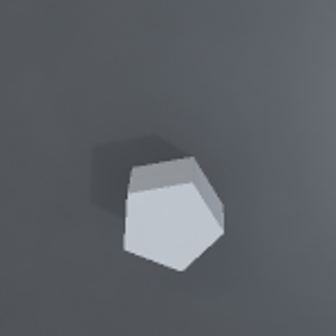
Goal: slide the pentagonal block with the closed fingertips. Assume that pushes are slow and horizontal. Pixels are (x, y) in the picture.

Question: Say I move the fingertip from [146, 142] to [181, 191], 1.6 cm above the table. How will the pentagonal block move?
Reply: It slides, and turns clockwise by about 20° (seen from above).
